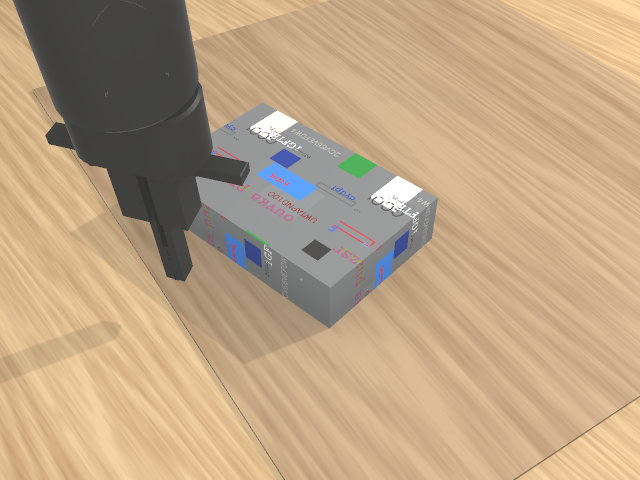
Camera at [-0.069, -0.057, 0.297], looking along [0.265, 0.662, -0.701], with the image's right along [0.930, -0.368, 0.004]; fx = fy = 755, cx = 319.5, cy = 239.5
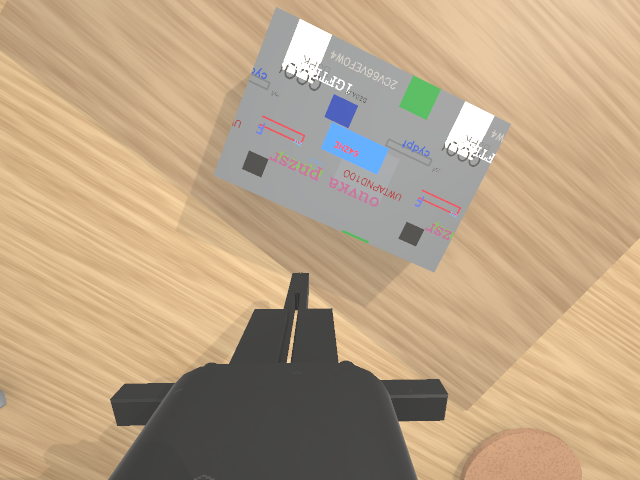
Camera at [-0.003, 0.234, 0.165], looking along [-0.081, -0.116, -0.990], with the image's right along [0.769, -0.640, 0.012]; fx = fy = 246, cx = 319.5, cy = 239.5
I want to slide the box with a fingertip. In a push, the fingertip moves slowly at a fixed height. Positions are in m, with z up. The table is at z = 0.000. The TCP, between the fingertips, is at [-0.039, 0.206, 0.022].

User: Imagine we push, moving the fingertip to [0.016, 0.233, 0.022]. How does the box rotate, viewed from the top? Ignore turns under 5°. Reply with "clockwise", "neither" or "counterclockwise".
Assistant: neither

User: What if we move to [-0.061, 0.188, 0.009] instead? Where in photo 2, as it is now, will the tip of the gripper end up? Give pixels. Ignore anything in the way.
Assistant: [295, 315]

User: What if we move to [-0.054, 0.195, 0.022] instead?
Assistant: [293, 310]
